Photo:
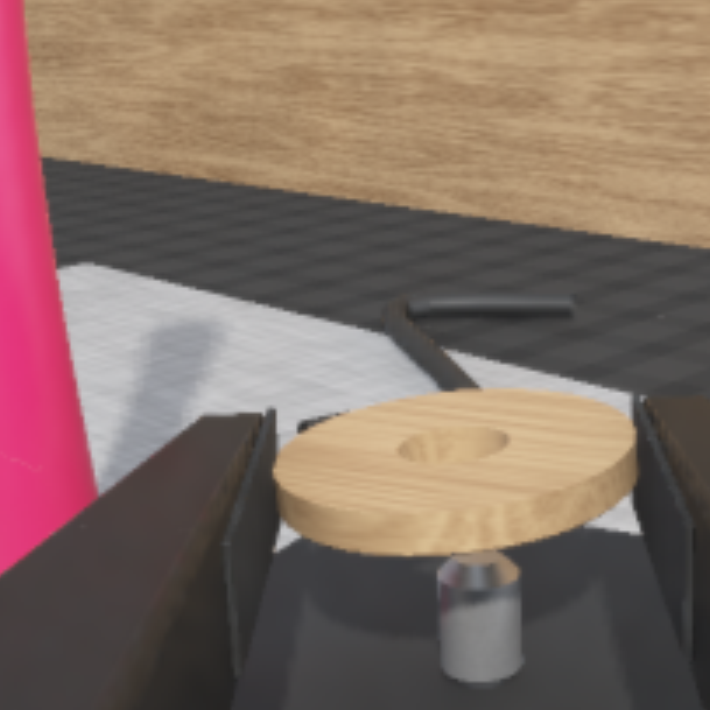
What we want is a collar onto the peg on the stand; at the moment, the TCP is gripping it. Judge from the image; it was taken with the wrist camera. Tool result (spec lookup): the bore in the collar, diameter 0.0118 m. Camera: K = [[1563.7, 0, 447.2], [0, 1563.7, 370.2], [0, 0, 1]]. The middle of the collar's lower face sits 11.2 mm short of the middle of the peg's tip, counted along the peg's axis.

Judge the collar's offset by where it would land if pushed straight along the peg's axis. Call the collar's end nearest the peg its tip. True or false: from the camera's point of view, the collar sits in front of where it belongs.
True

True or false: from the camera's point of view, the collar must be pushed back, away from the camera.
True

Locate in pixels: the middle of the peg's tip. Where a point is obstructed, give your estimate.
[477, 556]

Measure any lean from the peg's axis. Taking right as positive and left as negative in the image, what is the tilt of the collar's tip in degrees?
4°

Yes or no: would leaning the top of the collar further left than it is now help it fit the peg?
no

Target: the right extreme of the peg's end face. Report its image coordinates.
[501, 555]

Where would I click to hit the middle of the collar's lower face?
[457, 484]

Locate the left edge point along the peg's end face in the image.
[454, 557]

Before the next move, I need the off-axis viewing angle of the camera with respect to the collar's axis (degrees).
70

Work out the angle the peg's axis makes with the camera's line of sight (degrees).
67

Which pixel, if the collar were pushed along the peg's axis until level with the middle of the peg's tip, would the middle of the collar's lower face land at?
[461, 582]
